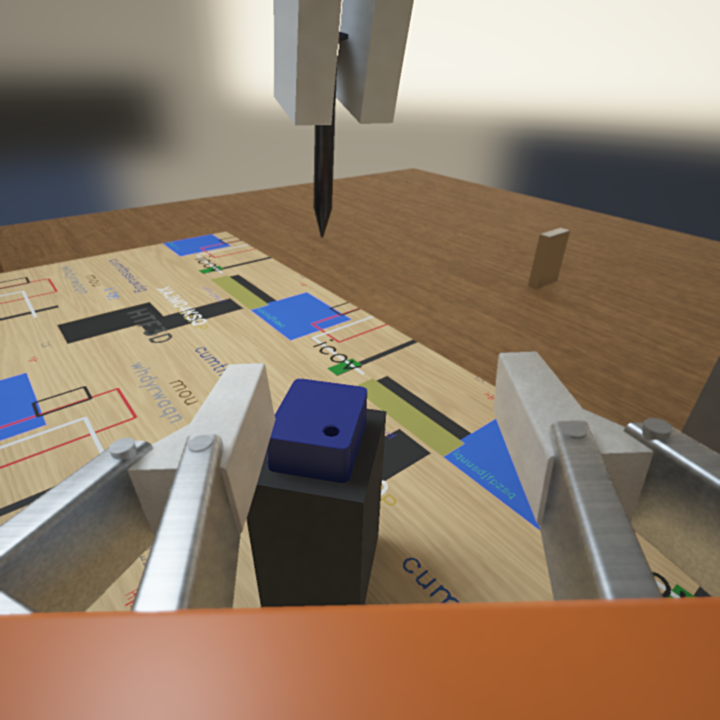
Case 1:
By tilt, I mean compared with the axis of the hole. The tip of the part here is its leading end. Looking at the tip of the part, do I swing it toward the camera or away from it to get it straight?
Away
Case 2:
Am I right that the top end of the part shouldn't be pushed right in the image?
Yes
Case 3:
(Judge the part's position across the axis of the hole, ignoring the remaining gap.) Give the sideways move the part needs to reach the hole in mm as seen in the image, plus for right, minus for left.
+2.1 mm
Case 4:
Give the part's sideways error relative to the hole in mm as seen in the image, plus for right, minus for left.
-2.1 mm
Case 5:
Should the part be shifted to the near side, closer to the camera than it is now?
No
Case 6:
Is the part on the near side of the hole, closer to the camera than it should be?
Yes
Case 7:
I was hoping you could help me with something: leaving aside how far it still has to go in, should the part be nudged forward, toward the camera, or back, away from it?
back
